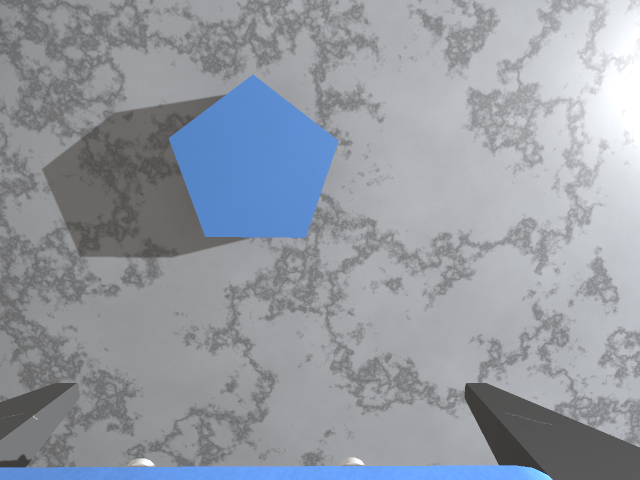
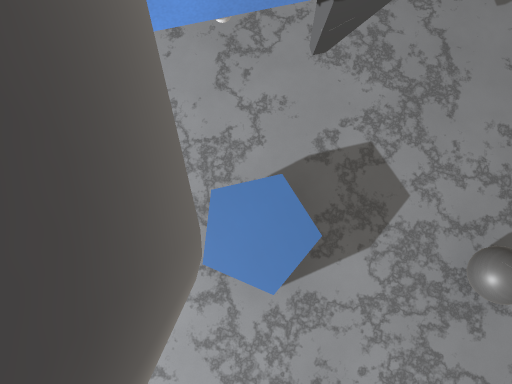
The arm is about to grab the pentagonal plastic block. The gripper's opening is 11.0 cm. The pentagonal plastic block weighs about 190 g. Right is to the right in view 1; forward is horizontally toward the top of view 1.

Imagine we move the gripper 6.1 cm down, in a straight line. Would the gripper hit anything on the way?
No.
